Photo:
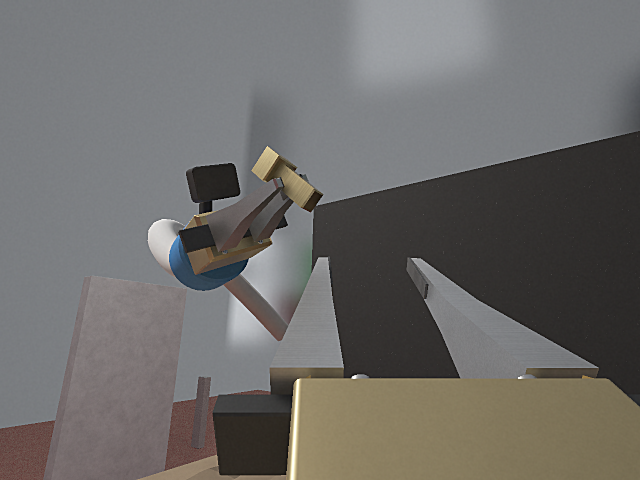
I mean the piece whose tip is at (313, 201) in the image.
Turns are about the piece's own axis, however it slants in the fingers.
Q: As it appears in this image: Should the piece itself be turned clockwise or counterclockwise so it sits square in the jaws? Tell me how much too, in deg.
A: 31 degrees counterclockwise
